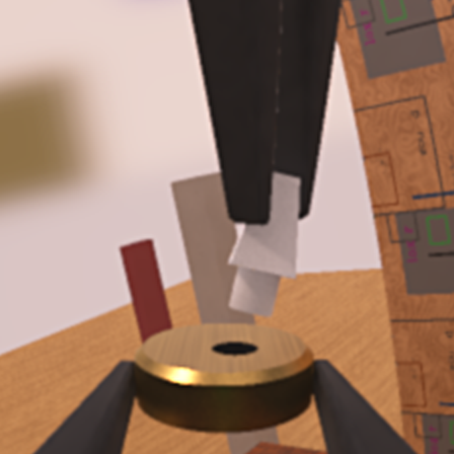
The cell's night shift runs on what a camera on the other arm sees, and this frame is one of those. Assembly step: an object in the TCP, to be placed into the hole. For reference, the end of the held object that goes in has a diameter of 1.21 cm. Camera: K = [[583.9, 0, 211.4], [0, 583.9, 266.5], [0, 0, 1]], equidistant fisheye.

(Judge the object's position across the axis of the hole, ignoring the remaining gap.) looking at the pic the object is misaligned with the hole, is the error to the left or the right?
to the right
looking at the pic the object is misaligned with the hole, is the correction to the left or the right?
to the left
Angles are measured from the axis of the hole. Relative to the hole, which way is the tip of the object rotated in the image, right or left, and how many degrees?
Left, 13 degrees
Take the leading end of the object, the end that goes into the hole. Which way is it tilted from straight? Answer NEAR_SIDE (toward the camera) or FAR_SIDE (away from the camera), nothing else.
NEAR_SIDE
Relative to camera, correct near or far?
Far
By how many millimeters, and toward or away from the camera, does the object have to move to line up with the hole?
3.5 mm away from the camera.
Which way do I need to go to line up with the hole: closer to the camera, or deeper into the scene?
Deeper into the scene.
